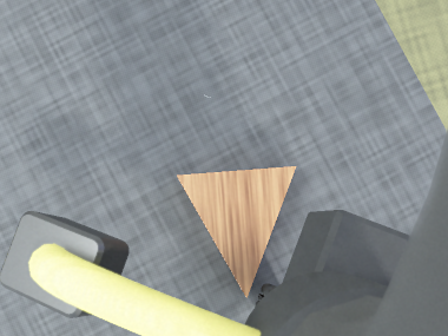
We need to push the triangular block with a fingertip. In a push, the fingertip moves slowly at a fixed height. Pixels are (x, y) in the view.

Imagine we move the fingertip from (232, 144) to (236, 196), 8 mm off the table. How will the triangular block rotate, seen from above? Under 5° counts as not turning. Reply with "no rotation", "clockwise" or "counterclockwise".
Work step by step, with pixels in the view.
In the view, it goes mostly down.
The center of mass is at (238, 213).
The push's line passes through the center of mass.
Pushing down, through the center of mass, slides it with almost no turn.
Answer: no rotation
